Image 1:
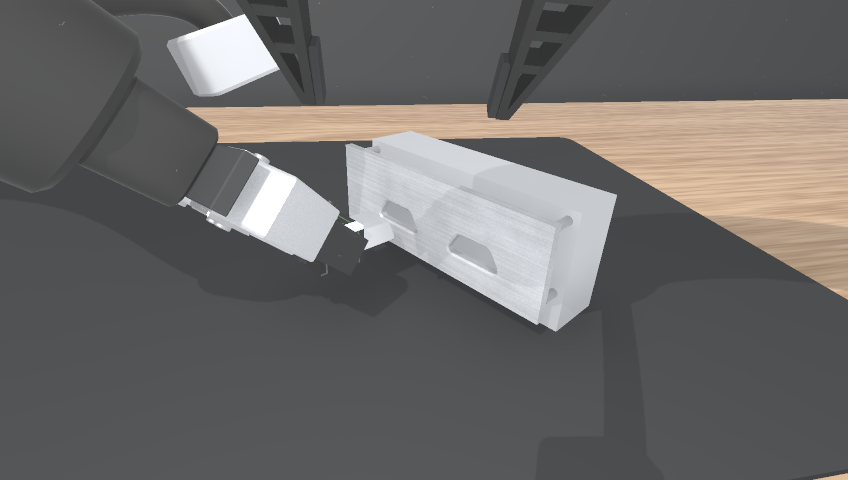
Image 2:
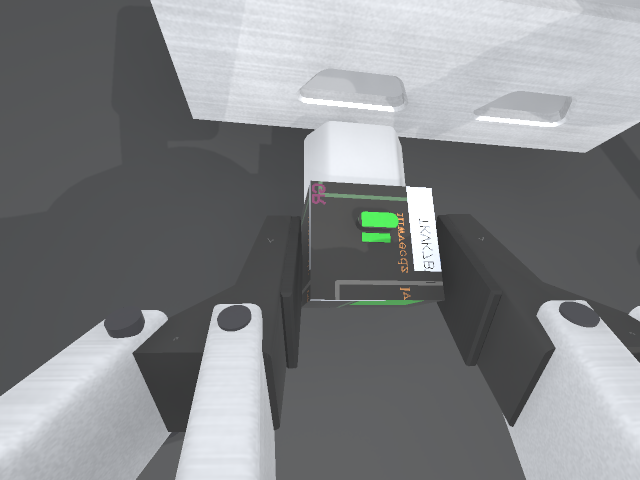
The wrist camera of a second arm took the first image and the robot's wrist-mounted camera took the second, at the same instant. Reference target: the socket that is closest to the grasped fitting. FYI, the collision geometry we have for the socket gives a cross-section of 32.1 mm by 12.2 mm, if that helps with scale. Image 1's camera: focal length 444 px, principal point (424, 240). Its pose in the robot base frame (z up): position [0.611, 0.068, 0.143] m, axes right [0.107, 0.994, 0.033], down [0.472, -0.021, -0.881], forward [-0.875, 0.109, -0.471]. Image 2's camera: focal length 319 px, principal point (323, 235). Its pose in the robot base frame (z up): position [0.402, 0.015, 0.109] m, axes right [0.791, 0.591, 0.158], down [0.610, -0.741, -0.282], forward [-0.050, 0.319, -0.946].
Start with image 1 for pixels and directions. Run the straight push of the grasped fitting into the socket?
Yes. It's lined up and straight, so slide it straight in.

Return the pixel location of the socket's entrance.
(397, 215)

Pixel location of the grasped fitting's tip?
(378, 222)

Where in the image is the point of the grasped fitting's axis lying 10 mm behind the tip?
(364, 227)

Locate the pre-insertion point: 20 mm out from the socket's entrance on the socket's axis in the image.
(369, 225)

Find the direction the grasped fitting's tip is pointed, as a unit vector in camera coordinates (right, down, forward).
[0.72, -0.29, 0.62]

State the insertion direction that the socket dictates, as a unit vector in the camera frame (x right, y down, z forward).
[0.73, -0.30, 0.62]

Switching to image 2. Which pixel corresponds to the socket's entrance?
(356, 91)

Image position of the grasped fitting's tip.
(357, 132)

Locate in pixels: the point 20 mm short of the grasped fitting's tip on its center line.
(360, 199)

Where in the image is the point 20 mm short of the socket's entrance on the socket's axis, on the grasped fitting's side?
(359, 152)

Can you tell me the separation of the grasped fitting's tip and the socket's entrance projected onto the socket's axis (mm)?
13.6

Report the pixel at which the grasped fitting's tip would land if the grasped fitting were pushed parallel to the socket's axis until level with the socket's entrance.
(355, 92)

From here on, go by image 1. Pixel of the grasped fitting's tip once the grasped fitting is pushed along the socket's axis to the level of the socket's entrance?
(397, 216)
